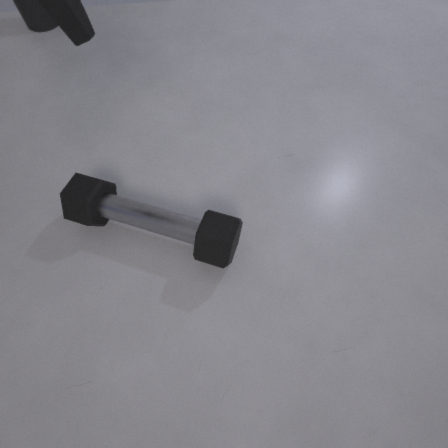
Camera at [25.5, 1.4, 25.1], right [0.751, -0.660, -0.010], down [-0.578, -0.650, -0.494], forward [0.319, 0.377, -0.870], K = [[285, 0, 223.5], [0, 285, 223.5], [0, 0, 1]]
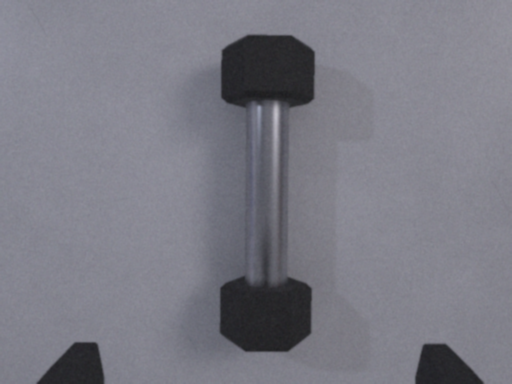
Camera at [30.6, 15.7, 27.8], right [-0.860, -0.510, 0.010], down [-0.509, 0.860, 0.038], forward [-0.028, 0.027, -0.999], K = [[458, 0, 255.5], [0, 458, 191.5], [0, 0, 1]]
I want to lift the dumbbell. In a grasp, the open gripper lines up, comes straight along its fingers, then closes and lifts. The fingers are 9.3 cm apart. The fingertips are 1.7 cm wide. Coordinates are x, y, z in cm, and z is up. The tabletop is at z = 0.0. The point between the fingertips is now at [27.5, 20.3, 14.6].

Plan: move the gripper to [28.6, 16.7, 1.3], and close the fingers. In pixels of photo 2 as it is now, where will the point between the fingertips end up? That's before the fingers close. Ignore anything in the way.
[271, 206]

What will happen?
It's held firmly, and lifts cleanly.

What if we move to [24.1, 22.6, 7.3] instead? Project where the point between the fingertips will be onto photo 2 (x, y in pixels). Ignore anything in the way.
[295, 377]

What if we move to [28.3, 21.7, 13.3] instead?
[217, 372]

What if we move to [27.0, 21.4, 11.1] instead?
[255, 354]

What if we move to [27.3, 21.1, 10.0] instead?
[253, 334]

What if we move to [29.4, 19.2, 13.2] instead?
[227, 287]
